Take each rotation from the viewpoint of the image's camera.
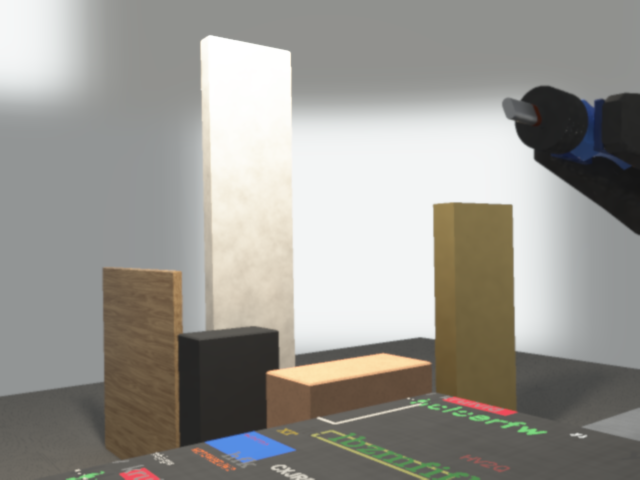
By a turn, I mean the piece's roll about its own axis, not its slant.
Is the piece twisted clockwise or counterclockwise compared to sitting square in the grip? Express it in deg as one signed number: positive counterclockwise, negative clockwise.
21
